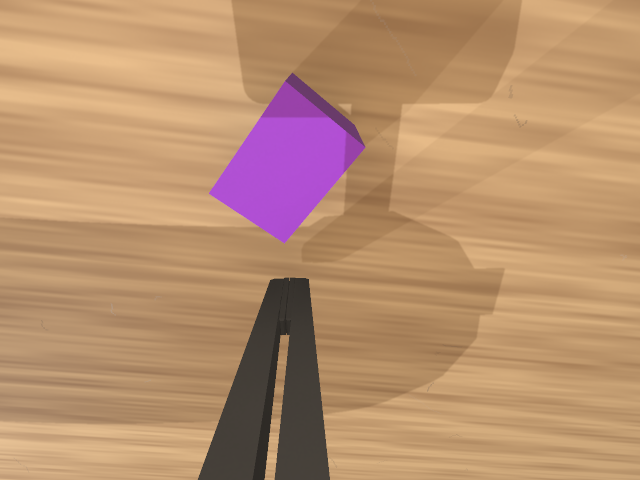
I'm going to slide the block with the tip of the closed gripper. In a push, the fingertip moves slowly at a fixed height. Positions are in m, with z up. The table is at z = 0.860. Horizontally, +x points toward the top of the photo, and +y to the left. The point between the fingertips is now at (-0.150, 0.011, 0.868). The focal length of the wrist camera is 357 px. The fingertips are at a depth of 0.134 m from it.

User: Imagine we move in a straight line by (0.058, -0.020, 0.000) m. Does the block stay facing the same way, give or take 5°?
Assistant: No

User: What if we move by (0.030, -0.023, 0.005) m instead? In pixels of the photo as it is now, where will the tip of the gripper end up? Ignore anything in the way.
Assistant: (357, 216)

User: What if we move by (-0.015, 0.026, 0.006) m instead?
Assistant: (223, 326)

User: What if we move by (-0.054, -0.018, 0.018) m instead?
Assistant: (336, 420)
